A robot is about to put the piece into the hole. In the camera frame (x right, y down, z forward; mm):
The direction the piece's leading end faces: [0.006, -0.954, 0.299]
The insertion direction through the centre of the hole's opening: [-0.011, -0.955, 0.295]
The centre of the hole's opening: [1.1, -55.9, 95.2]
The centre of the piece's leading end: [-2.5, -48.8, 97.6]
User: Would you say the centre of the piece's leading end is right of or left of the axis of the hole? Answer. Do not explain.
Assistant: Left
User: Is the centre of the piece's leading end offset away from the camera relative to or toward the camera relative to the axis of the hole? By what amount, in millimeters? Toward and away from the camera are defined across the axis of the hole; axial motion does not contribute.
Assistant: Away, 4 mm
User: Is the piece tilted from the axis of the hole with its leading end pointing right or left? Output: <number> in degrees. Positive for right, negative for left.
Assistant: 1
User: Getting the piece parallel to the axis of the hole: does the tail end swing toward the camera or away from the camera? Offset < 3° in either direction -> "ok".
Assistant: ok
